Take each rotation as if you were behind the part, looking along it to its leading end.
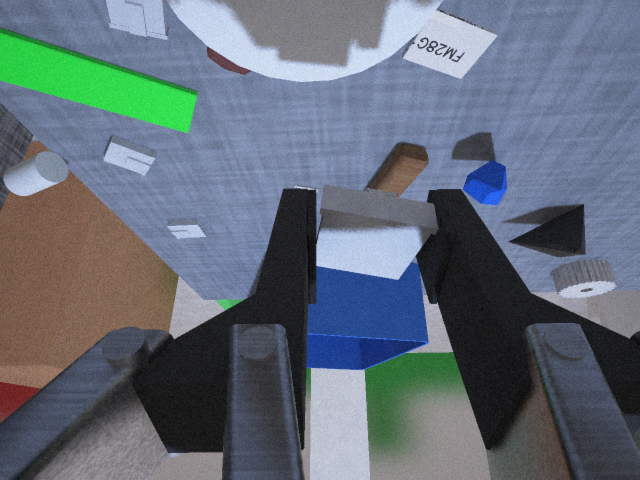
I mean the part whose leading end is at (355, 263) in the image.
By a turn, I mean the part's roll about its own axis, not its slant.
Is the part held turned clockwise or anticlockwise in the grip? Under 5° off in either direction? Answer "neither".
Clockwise
